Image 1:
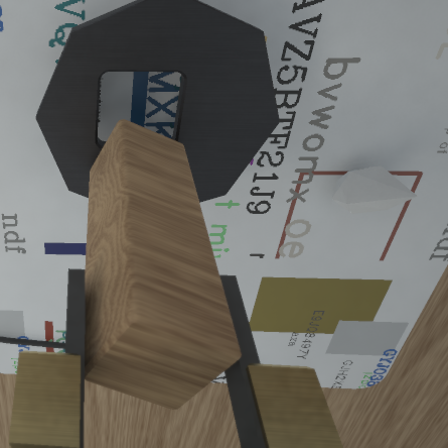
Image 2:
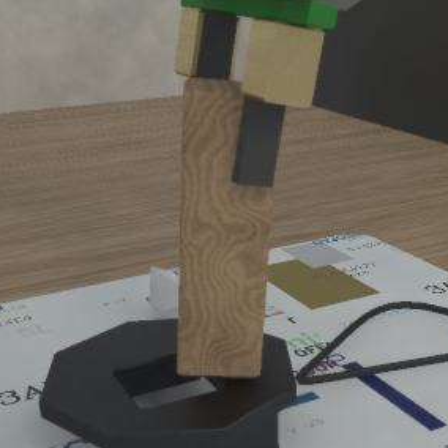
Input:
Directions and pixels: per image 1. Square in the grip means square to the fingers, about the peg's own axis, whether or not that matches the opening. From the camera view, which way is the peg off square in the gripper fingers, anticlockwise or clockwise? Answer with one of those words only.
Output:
clockwise
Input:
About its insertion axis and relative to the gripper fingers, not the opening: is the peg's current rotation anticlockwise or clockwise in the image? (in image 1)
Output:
clockwise
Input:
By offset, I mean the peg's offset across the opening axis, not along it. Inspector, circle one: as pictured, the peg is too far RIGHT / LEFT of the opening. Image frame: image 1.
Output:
Left
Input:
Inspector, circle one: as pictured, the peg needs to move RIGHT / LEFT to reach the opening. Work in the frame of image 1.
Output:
Right
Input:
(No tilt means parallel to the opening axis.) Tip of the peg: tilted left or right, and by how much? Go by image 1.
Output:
Right by 3.2°
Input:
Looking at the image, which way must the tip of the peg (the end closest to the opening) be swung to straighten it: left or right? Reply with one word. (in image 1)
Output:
left
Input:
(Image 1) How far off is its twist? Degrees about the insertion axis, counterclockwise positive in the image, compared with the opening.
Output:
-23.1
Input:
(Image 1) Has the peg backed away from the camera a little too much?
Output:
Yes
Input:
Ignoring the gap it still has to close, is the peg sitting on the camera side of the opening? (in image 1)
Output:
No
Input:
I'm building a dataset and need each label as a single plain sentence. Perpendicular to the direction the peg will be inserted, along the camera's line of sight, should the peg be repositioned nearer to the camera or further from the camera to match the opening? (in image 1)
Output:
It should be repositioned nearer to the camera.
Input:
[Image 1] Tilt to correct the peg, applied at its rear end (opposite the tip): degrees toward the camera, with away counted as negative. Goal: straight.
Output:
4.0°
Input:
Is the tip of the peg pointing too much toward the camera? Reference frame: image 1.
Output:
Yes
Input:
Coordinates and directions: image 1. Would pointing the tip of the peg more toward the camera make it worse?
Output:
Yes
